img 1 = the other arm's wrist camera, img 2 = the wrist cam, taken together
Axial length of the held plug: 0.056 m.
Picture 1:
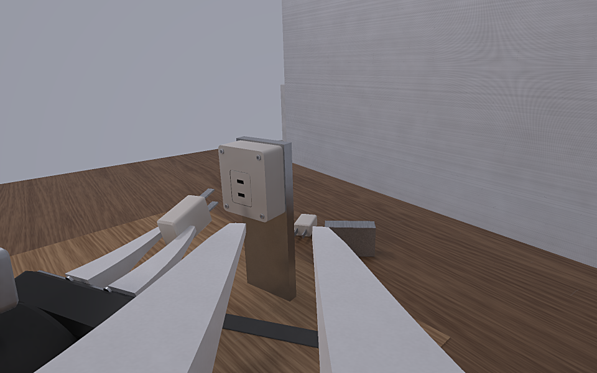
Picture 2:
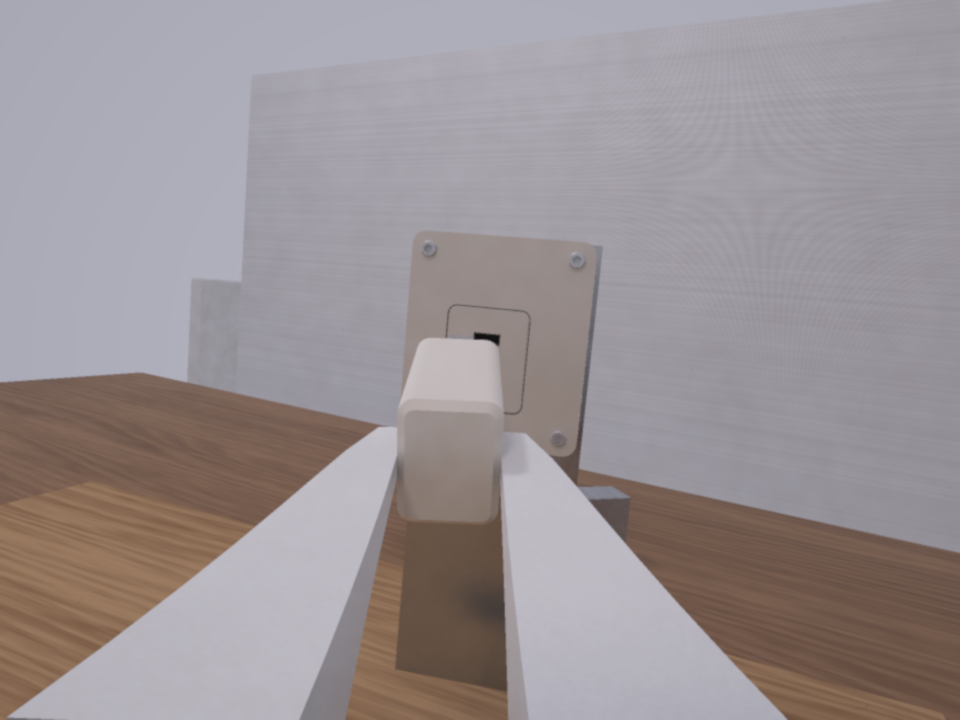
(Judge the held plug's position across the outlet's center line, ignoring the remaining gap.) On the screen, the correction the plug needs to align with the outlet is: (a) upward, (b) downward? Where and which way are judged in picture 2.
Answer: (b) downward
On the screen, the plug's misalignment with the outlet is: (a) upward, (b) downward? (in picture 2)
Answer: (a) upward
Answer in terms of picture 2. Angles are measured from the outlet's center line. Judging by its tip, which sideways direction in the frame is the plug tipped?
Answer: Left
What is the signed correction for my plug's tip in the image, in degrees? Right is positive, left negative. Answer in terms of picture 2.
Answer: 10°
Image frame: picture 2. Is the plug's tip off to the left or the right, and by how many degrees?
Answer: The left, 10°
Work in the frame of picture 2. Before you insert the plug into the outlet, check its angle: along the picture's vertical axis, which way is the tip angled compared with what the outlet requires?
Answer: Up
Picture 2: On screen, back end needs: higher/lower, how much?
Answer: Higher, 14°
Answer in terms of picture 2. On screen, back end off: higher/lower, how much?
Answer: Lower, 14°
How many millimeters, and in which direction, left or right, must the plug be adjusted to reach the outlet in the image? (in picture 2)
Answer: 1.3 mm, right
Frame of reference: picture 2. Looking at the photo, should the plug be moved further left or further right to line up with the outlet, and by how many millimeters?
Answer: Further right, 1.3 mm
